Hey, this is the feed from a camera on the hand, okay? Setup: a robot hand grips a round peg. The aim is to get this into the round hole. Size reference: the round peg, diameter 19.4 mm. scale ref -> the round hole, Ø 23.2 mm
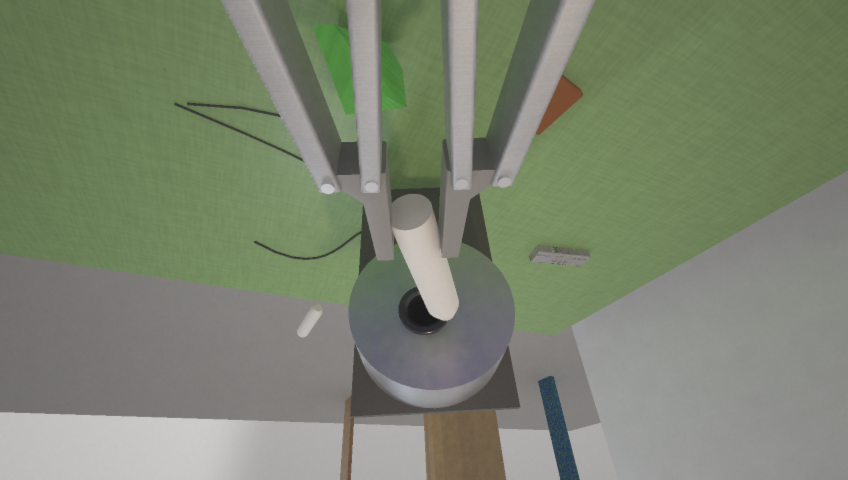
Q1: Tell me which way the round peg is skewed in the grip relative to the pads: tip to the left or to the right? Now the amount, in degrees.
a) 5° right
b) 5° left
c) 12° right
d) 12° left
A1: c

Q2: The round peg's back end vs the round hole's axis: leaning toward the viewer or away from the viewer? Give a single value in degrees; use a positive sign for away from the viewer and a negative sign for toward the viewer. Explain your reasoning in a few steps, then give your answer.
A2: Tip at [445, 311]
50 mm back along its center line: [430, 270]
If it were straight, that would be at [450, 268]
The difference has a component of 1.9 px toward the viewer
At about 1.66 px/mm, that's 1.9 / 1.66 = 1.1 mm
Its back end leans asin(1.1 / 50) = 1° that way, so its tip points away from the viewer
Answer: -1

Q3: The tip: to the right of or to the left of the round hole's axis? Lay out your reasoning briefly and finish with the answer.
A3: Tip at [445, 311], round hole at [424, 308]
Gap along the axis ≈ 18.4 mm
Pushed straight in, it lands at [444, 323]
Its miss has a component of 20.7 px to the right
Scale that way ≈ 1.5 px/mm
Offset = 20.7 / 1.5 = 13.8 mm
Answer: right

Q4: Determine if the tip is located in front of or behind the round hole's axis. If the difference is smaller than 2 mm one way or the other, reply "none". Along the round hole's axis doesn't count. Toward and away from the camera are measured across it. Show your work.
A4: Tip at [445, 311], round hole at [424, 308]
Gap along the axis ≈ 18.4 mm
Pushed straight in, it lands at [444, 323]
Its miss has a component of 14.2 px toward the viewer
Scale that way ≈ 1.39 px/mm
Offset = 14.2 / 1.39 = 10.2 mm
Answer: in front

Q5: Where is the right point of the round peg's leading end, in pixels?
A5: [455, 311]

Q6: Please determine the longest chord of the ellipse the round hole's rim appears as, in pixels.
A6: 34

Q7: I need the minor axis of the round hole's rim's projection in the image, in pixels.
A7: 31

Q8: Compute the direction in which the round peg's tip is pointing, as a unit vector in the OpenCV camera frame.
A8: [0.20, 0.58, 0.79]

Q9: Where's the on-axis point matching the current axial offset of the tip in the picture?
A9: [424, 295]
